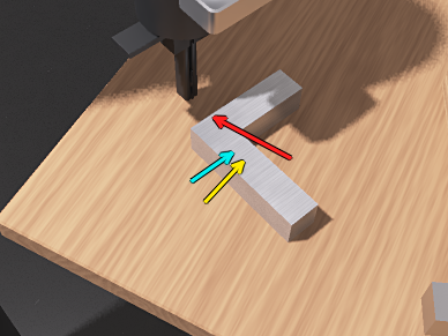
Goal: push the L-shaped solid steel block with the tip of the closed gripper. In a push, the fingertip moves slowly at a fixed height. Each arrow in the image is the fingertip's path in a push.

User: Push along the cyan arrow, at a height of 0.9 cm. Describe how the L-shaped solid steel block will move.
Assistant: It slides, and turns clockwise by about 5° (seen from above).
